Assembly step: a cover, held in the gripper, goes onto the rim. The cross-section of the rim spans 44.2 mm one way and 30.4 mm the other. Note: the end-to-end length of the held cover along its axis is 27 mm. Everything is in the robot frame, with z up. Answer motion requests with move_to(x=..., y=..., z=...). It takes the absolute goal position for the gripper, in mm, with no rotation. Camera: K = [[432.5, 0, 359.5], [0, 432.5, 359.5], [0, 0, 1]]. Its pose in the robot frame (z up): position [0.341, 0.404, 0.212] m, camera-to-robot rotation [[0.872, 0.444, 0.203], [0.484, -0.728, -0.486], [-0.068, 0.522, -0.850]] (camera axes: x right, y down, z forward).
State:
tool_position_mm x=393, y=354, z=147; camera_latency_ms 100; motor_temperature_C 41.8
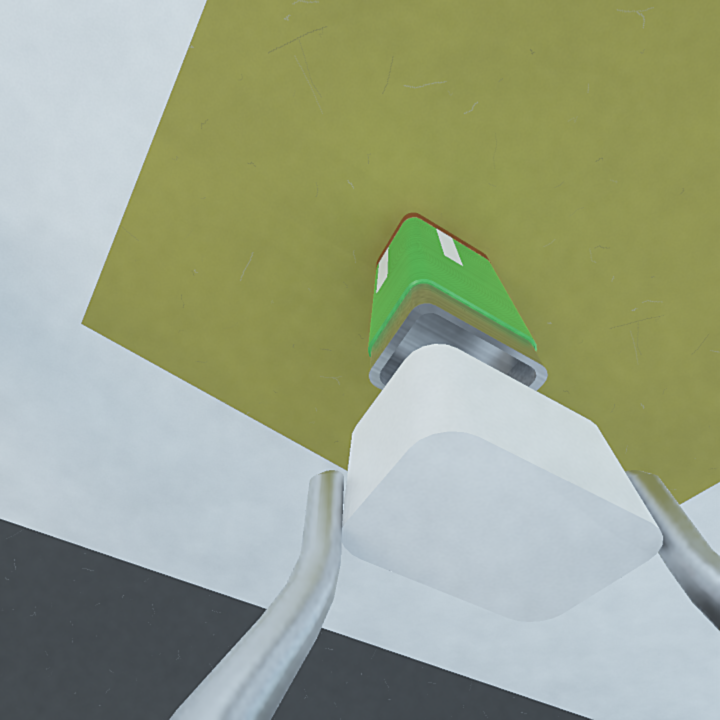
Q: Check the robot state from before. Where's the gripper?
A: x=393, y=354, z=147
